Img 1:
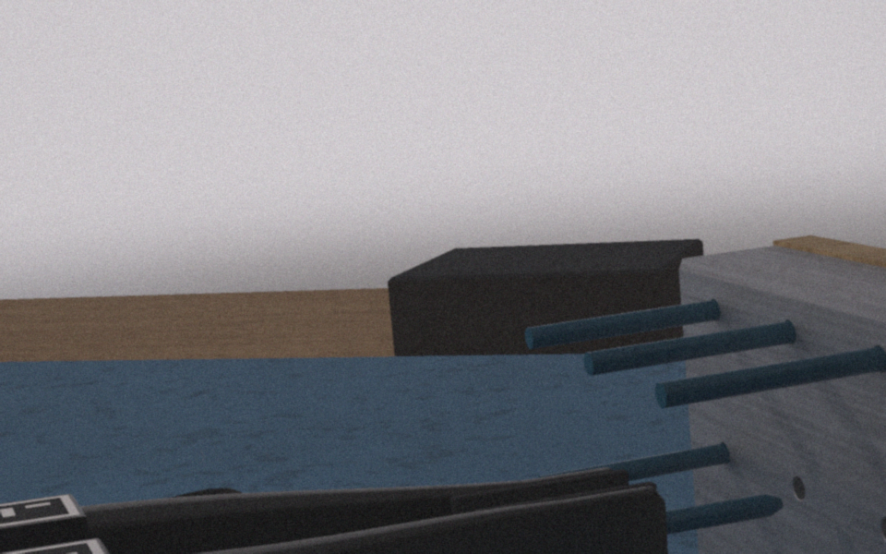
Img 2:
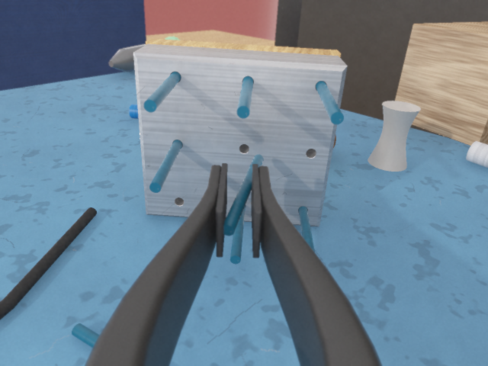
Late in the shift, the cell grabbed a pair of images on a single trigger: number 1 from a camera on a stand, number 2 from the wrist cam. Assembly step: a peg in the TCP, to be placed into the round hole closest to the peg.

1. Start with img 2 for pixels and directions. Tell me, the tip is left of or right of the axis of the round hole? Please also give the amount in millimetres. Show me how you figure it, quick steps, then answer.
Tip at (259, 156), round hole at (244, 149)
Gap along the axis ≈ 7.4 mm
Pushed straight in, it lands at (259, 149)
Its miss has a component of 15.7 px right
Scale that way ≈ 2.32 px/mm
Offset = 15.7 / 2.32 = 6.8 mm
Answer: Right, 6.8 mm
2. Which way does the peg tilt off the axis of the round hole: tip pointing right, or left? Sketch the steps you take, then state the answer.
Tip at (259, 156)
50 mm back along its center line: (229, 226)
If it were straight, that would be at (257, 224)
The difference has a component of 28.2 px left
At about 3.3 px/mm, that's 28.2 / 3.3 = 8.5 mm
Its back end leans asin(8.5 / 50) = 10° that way, so its tip points right
Answer: Right
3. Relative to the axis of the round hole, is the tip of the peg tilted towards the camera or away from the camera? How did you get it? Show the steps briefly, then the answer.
Tip at (259, 156)
50 mm back along its center line: (229, 226)
If it were straight, that would be at (257, 224)
The difference has a component of 5.7 px away from the camera
At about 2.74 px/mm, that's 5.7 / 2.74 = 2.1 mm
Its back end leans asin(2.1 / 50) = 2° that way, so its tip points towards the camera
Answer: Towards
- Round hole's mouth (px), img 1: (798, 488)
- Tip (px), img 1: (780, 503)
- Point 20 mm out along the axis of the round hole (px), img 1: (699, 507)
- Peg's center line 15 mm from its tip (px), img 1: (698, 517)
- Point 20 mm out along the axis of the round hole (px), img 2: (241, 169)
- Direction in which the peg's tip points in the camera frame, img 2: [0.22, -0.49, 0.85]
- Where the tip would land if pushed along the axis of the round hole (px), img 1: (817, 495)
